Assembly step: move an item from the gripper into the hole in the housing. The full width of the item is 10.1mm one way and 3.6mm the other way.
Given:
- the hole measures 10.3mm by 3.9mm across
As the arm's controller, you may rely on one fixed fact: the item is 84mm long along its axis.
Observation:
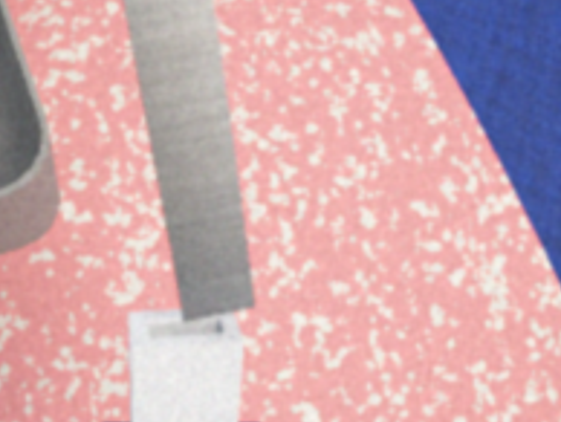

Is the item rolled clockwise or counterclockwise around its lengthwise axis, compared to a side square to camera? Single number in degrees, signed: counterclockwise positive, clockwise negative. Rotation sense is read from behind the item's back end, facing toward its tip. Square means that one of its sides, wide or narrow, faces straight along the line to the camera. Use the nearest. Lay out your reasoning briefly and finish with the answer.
Across its tip, its midline runs from (181, 315) to (254, 300)
Square to the camera, that would run from (181, 313) to (254, 301)
So it's rolled about 4° counterclockwise
Answer: +4
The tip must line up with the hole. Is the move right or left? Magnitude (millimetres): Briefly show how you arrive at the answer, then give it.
Tip at (218, 307), hole at (184, 326)
Gap along the axis ≈ 4.7 mm
Pushed straight in, it lands at (216, 335)
Its miss has a component of 33.0 px right
Scale that way ≈ 7.16 px/mm
Offset = 33.0 / 7.16 = 4.6 mm
Answer: Left, 4.6 mm
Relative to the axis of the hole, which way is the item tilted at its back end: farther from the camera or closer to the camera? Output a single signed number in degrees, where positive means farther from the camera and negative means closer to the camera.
-2
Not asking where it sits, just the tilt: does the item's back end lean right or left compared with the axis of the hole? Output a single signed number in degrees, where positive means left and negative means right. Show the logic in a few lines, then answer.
Tip at (218, 307)
30 mm back along its center line: (185, 104)
If it were straight, that would be at (225, 98)
The difference has a component of 39.8 px left
At about 8.36 px/mm, that's 39.8 / 8.36 = 4.8 mm
Its back end leans asin(4.8 / 30) = 9° that way, so its tip points right
Answer: +9
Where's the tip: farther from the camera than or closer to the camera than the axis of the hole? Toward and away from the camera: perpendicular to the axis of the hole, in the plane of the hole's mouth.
Closer
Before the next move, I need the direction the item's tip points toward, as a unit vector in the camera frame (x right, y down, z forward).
[0.17, 0.91, 0.39]
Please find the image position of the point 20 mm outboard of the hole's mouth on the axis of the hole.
(186, 200)
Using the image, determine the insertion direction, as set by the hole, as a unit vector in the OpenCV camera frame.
[0.01, 0.93, 0.36]
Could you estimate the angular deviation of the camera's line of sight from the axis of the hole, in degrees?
55 degrees
